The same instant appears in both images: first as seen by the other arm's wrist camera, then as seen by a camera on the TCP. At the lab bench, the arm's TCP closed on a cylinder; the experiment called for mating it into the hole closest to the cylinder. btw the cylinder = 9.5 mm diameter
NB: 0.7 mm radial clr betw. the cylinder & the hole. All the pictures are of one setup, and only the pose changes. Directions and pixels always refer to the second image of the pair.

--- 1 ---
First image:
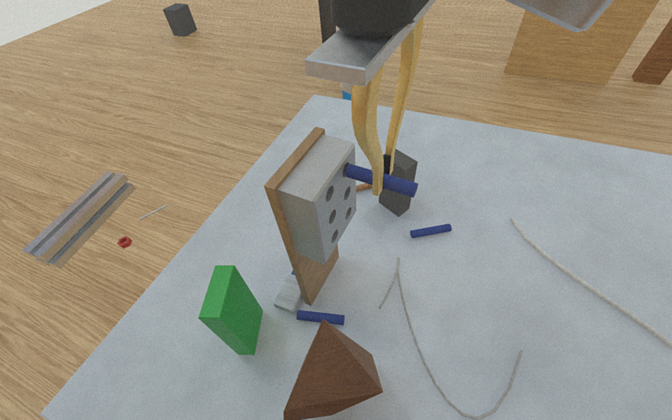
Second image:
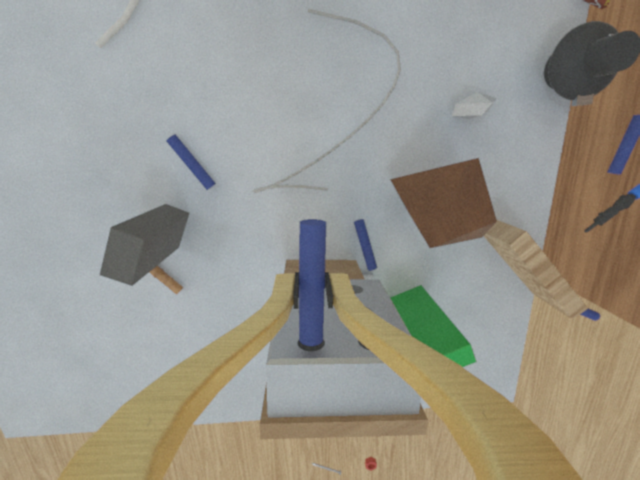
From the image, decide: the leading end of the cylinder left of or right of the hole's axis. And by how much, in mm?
0.0 mm

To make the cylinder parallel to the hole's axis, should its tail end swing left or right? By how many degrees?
0°

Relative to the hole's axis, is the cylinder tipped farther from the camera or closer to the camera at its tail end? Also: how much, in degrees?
0°

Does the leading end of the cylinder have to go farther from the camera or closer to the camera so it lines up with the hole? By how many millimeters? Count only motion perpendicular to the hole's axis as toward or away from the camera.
0.0 mm

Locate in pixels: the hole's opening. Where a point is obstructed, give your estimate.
(311, 342)

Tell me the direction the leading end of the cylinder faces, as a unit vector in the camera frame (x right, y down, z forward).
[-0.02, 0.95, 0.31]

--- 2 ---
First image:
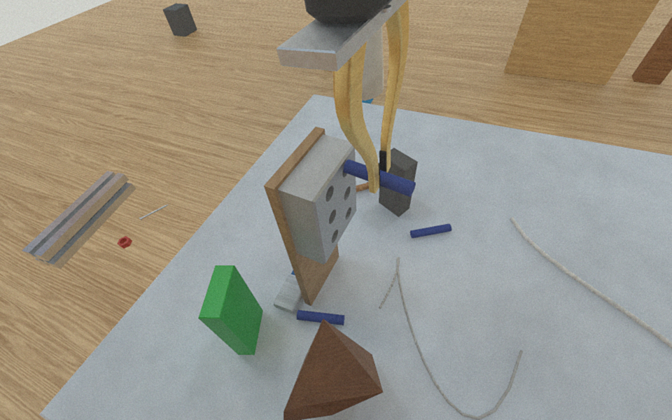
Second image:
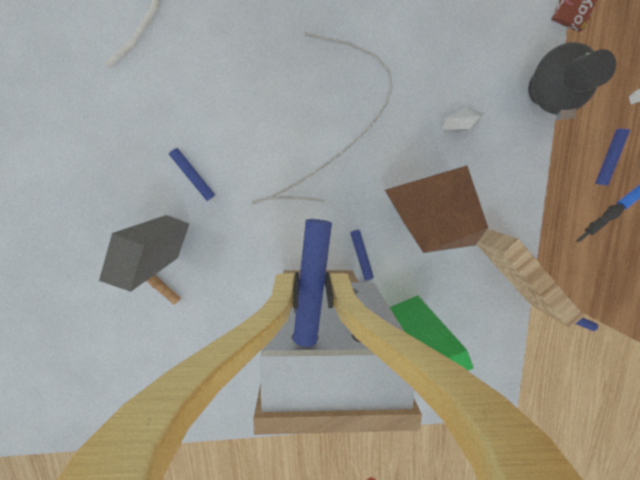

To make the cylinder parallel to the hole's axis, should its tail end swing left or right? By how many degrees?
6° left

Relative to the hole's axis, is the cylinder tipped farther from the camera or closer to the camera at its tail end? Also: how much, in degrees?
1° closer

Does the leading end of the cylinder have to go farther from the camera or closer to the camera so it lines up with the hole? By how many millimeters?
3.7 mm farther

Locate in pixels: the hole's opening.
(305, 336)

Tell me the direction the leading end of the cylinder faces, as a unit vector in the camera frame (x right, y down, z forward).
[-0.12, 0.96, 0.26]
